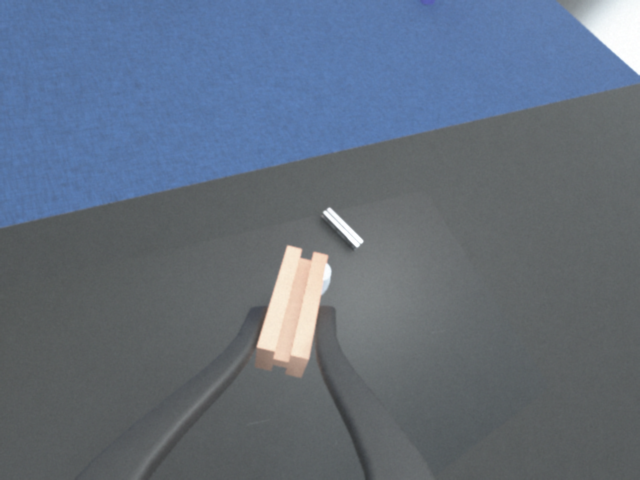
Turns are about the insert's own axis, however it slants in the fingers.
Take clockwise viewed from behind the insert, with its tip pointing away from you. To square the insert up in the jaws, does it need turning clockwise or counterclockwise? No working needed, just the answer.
Counterclockwise
